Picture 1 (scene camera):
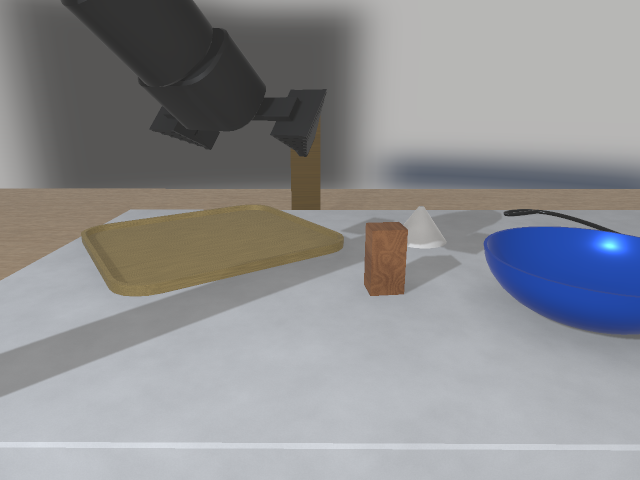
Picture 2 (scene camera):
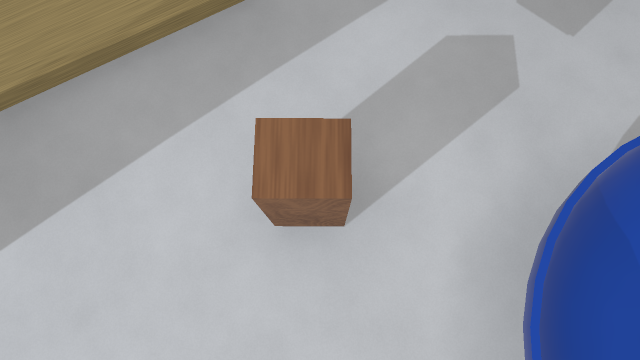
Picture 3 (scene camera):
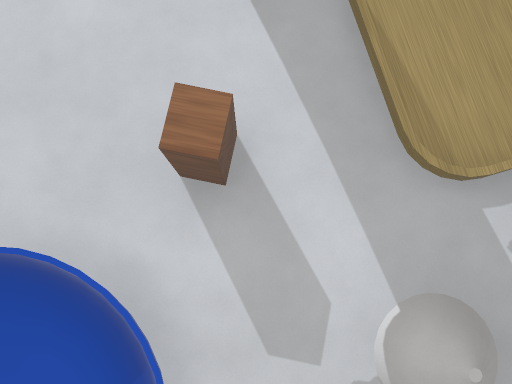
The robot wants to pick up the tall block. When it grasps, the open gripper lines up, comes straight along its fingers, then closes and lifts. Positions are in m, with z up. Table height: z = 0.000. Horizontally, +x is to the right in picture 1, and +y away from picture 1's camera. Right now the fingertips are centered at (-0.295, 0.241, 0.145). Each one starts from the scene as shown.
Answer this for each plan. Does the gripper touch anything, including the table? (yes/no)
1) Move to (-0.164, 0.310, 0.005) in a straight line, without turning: yes
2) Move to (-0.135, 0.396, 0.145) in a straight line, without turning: no
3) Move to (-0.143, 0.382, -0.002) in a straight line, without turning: yes
